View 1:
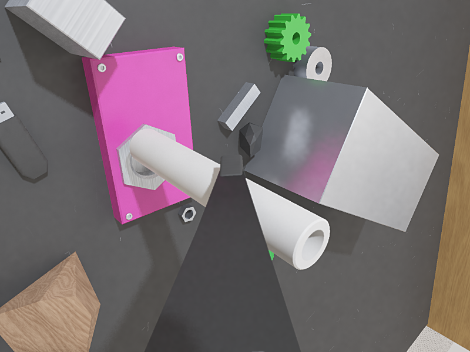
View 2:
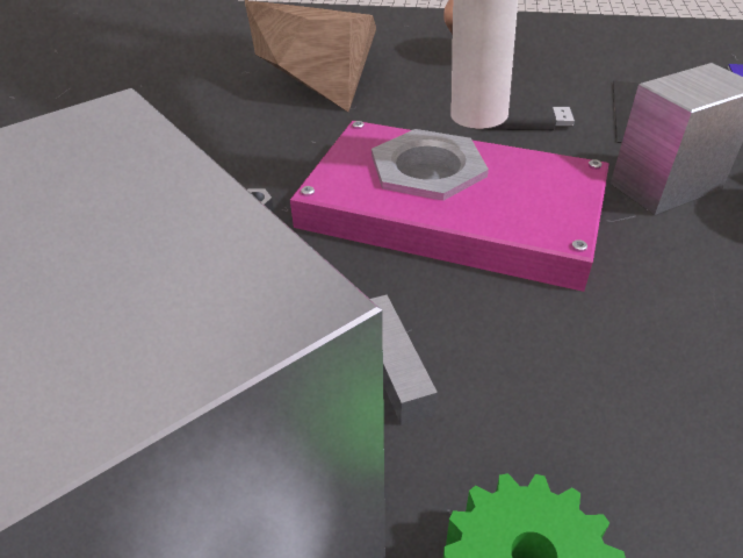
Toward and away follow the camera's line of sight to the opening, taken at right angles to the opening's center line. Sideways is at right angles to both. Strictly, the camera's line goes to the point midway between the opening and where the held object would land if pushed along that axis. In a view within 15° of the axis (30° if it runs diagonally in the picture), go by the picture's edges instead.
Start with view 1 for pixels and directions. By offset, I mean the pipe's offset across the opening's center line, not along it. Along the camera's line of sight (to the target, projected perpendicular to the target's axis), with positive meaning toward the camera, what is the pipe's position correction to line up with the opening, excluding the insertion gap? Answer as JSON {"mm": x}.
{"mm": -19}
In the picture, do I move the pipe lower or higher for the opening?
Move it lower in the picture.
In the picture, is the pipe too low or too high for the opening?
It's too high in the picture.
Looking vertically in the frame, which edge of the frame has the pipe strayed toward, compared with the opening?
The top edge
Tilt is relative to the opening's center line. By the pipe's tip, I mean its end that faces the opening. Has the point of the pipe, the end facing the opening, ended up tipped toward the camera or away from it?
Toward the camera
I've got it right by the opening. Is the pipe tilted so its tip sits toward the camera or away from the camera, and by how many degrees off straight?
Tip toward the camera, 2°
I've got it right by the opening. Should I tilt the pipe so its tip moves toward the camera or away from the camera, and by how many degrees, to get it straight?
Tip away from the camera, 2°
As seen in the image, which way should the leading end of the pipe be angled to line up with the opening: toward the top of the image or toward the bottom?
bottom
